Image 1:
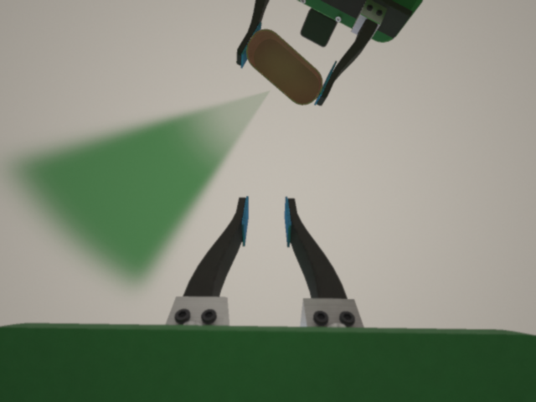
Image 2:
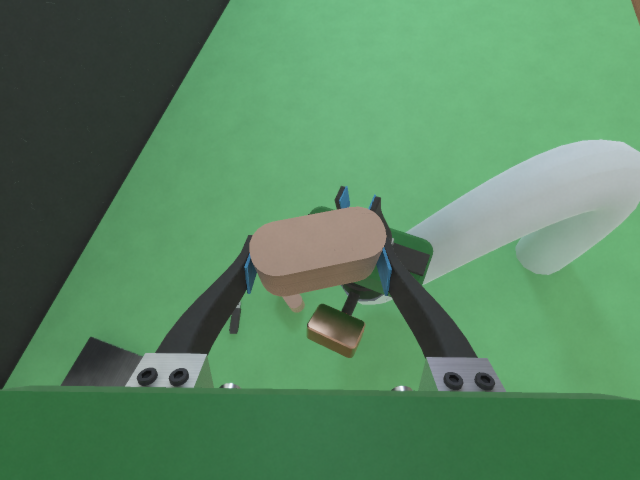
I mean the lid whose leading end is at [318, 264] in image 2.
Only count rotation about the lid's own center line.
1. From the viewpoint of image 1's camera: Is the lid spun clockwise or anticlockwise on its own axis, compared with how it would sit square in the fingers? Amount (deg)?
Clockwise, 13°
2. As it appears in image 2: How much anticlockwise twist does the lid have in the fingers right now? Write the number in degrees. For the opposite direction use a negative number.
13
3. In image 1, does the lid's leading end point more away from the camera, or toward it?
Toward
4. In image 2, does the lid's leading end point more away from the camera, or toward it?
Away
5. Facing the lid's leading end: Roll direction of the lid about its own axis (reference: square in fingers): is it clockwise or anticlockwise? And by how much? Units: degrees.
Clockwise, 13°
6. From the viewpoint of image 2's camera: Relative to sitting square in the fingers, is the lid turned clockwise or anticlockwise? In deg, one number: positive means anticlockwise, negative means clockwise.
13
